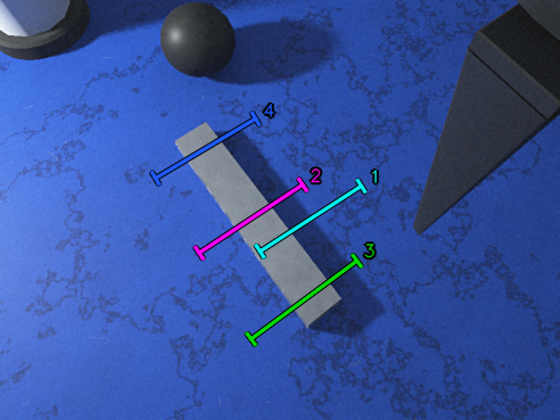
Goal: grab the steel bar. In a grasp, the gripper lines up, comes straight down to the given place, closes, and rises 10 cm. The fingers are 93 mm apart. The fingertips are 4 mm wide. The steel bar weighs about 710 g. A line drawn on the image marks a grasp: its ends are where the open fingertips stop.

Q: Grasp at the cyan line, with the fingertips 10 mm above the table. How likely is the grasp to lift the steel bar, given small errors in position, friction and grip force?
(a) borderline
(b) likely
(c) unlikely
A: c
